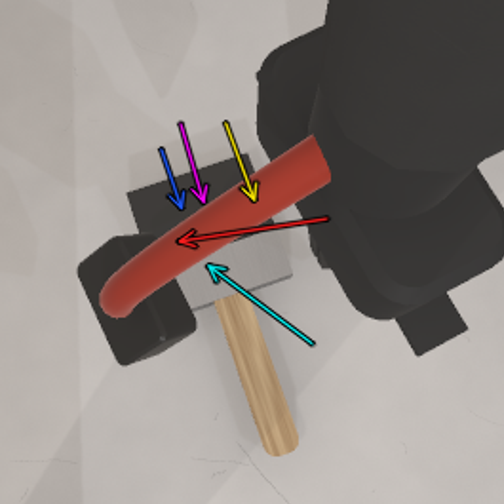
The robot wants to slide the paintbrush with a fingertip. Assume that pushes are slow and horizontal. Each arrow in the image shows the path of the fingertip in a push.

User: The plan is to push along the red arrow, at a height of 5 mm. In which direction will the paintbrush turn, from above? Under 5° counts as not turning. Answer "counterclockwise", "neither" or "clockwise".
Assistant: counterclockwise
